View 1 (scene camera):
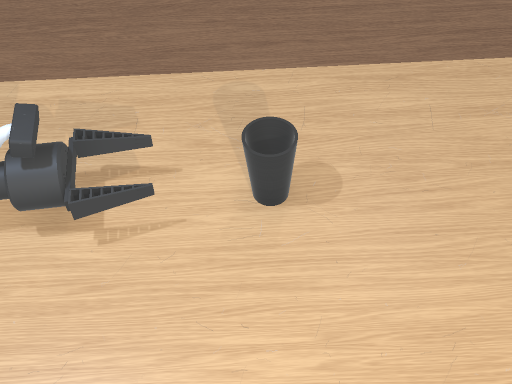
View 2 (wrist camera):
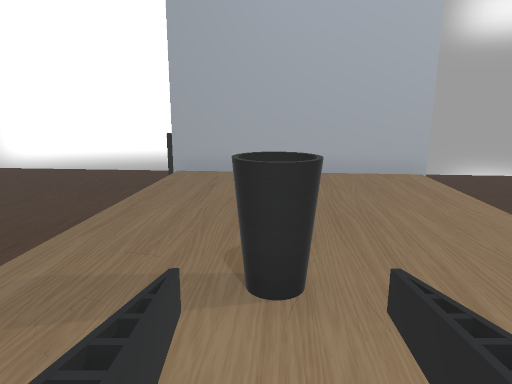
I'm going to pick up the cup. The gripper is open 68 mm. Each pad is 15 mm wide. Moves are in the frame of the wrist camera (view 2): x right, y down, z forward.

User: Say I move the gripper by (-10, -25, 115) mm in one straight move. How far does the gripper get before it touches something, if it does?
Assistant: About 109 mm

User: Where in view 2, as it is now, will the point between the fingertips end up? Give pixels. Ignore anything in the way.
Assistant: (254, 202)
